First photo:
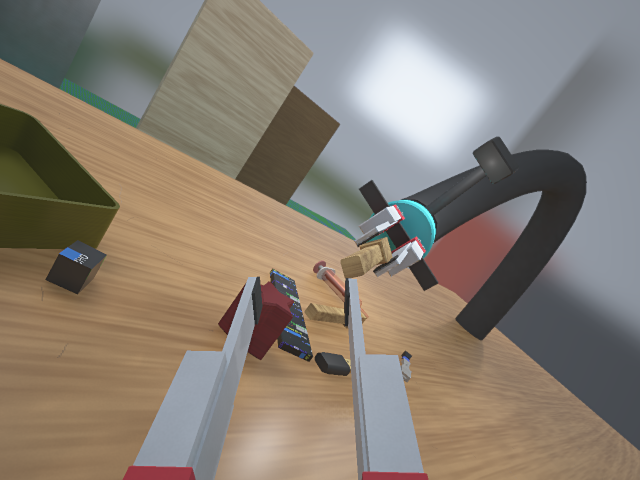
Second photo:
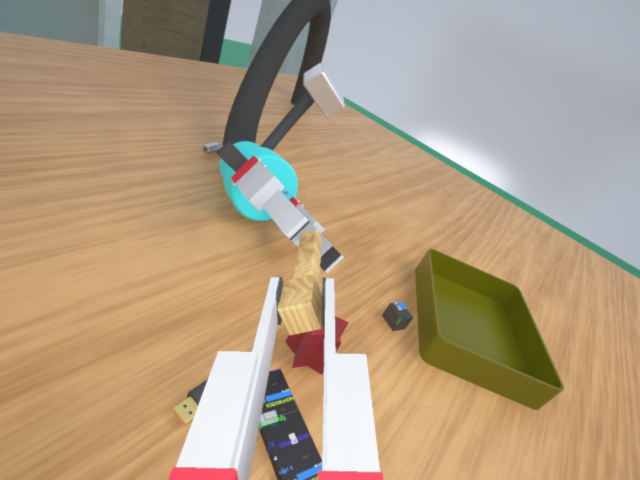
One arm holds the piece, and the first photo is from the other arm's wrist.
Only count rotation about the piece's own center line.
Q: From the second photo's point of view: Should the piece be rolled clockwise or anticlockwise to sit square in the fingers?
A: clockwise

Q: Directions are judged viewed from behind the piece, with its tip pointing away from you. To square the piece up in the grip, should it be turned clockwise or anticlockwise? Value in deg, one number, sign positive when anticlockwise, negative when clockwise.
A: -17
